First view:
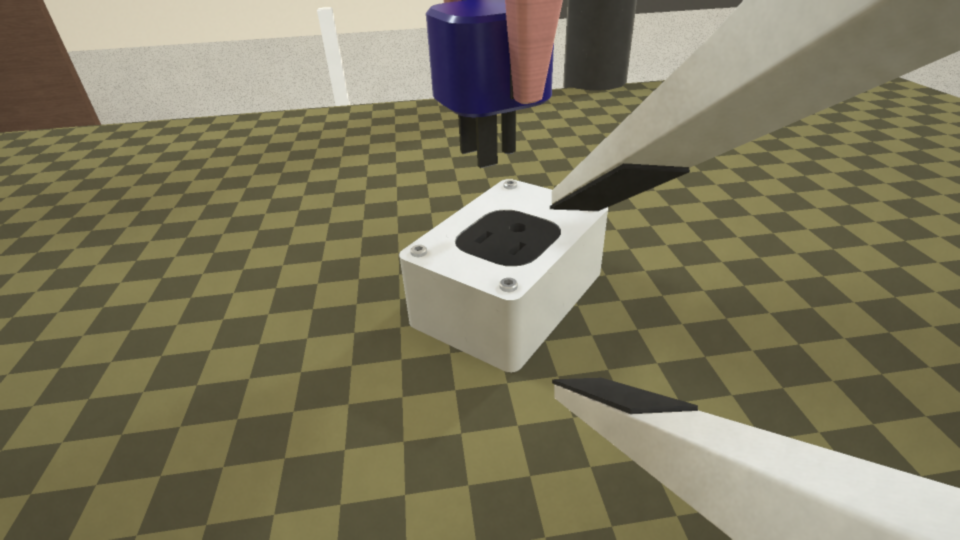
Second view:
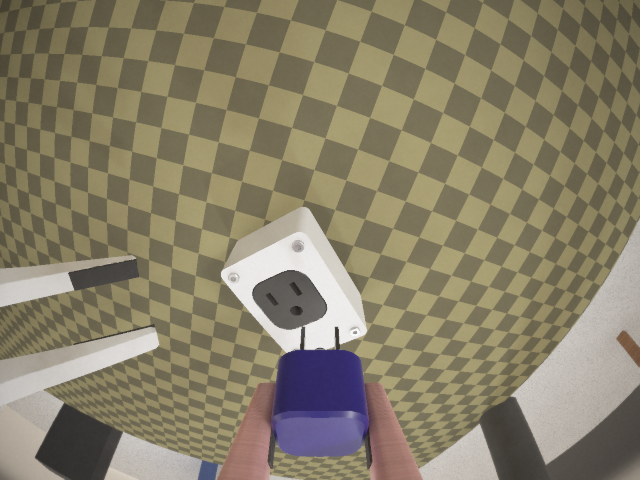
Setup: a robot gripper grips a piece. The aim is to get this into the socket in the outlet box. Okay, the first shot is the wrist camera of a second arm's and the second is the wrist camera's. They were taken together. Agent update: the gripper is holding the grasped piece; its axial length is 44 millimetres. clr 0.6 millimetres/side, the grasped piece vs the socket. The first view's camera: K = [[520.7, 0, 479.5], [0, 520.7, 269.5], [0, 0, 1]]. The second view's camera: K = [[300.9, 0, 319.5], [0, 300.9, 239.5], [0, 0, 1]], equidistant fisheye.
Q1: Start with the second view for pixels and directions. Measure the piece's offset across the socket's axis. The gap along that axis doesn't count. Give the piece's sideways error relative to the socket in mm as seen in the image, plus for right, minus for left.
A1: +13.9 mm
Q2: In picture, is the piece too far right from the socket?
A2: Yes
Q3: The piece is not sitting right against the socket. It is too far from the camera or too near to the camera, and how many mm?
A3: Too far from the camera, by 0.9 mm.
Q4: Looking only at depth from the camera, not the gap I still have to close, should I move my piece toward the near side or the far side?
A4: Toward the near side.
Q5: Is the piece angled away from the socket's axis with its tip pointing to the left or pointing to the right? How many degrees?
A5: 0°
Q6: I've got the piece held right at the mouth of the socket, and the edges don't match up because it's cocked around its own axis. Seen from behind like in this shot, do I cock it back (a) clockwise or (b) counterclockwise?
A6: b
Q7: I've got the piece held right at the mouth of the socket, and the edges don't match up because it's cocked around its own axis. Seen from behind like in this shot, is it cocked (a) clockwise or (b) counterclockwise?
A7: a
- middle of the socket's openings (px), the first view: [508, 235]
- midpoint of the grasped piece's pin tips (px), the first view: [492, 155]
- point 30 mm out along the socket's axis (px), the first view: [508, 148]
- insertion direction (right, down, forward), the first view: [0.04, 0.82, 0.58]
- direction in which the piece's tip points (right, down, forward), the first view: [0.04, 0.82, 0.58]
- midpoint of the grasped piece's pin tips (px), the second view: [320, 340]
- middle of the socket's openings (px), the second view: [289, 302]
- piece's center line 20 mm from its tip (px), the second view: [320, 380]
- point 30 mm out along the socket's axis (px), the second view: [283, 351]
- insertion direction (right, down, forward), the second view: [0.00, -0.45, 0.89]
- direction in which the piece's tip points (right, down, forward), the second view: [0.00, -0.45, 0.89]
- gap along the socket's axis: 22.2 mm
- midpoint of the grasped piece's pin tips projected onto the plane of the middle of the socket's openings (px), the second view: [320, 305]
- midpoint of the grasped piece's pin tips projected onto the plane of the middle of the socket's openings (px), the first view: [494, 215]
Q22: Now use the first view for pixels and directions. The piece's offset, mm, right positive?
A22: -4.7 mm
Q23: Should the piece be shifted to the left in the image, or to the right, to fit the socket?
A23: It should be shifted to the right.
